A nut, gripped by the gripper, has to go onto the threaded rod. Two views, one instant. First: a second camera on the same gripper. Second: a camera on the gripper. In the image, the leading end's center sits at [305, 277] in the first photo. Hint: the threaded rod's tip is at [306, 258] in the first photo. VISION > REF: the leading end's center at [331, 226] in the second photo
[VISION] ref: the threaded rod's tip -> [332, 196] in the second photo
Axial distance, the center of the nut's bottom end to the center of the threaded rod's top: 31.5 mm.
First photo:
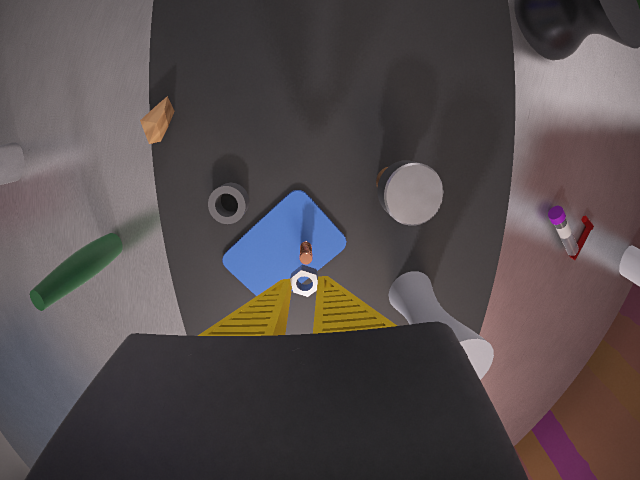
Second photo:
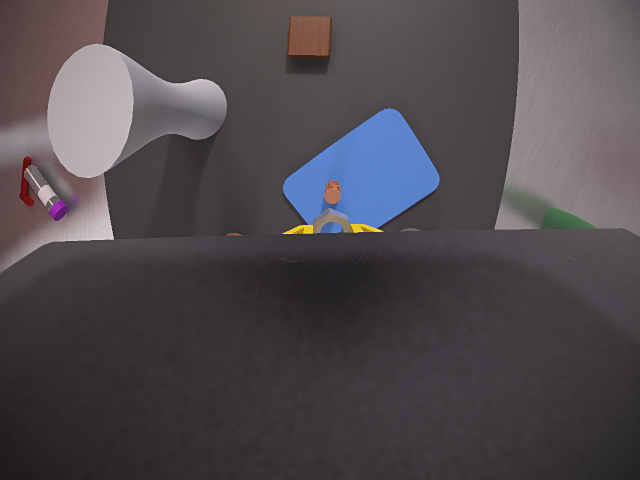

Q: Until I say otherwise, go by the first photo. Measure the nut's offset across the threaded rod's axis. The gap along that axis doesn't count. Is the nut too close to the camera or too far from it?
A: Too close
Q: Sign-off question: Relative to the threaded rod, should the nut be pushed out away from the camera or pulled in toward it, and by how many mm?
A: Out away from the camera, 3.5 mm
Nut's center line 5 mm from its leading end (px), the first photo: [304, 282]
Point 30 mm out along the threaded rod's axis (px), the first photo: [306, 282]
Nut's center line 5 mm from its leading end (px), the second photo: [331, 231]
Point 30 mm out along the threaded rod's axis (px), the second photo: [330, 216]
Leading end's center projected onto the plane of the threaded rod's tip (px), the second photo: [332, 203]
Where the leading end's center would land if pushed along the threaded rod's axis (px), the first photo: [305, 253]
